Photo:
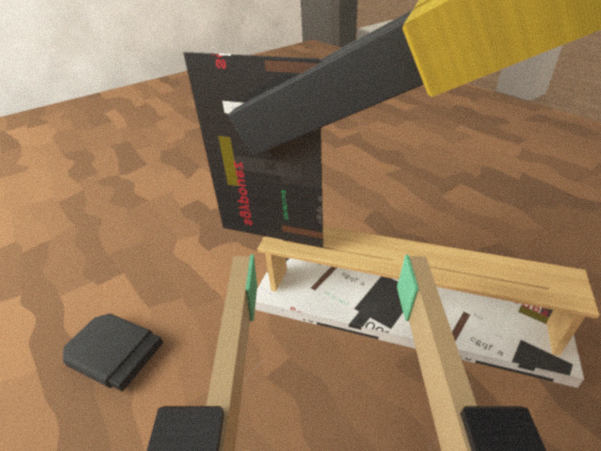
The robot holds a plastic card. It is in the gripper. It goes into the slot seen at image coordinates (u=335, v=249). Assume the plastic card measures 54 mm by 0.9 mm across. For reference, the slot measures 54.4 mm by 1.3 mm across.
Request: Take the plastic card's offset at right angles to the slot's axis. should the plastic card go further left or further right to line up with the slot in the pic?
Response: further right

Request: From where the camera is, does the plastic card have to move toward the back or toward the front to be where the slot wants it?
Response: front

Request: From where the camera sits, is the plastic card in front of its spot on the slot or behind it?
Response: behind
